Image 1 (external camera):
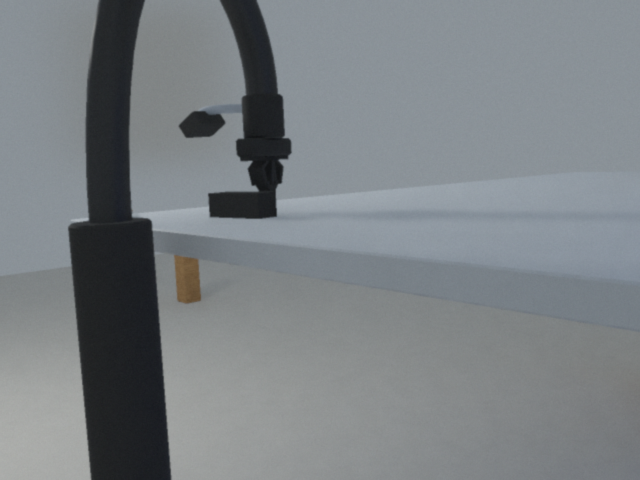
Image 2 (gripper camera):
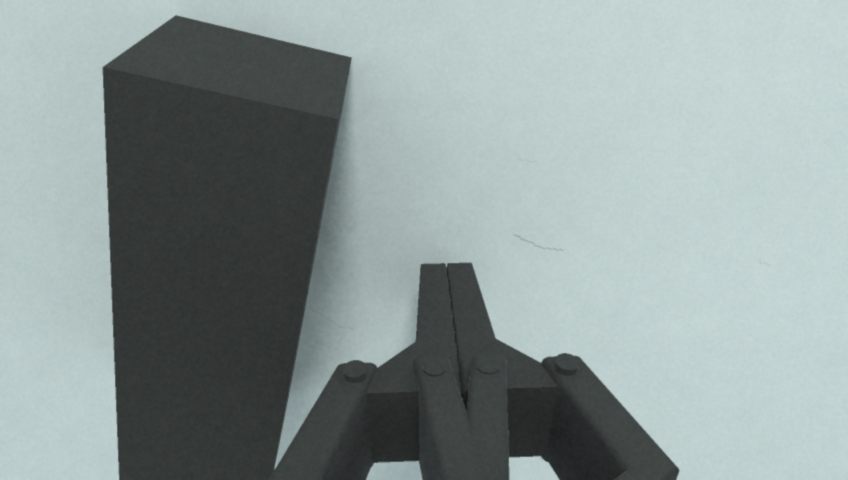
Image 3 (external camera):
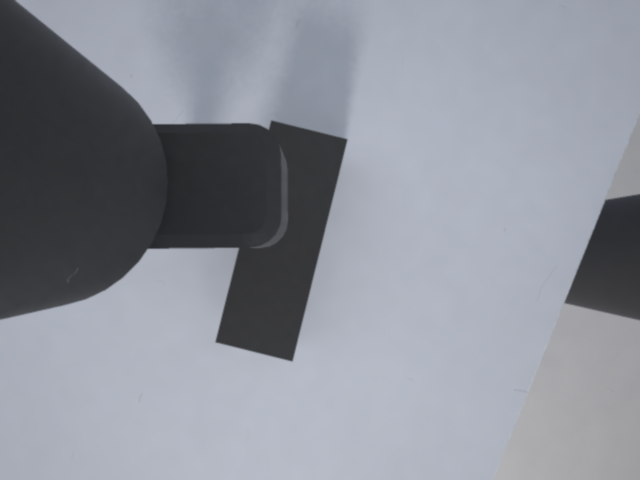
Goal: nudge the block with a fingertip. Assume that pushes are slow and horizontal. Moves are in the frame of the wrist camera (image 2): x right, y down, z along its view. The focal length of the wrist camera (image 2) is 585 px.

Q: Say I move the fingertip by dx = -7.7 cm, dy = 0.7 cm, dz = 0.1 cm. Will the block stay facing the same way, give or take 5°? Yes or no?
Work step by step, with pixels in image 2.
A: The push goes from (445, 295) to (148, 321).
In image 2, it goes mostly left.
The center of mass is at (227, 283). Projected to the push's height, it's at (237, 259).
The push's line passes below the center of mass.
Pushing left, below the center of mass, turns it clockwise.
Answer: No

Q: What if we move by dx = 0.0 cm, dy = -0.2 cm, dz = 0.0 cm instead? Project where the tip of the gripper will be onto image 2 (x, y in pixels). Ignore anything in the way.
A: (445, 289)

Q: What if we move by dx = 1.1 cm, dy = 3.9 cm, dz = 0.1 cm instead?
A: (488, 448)
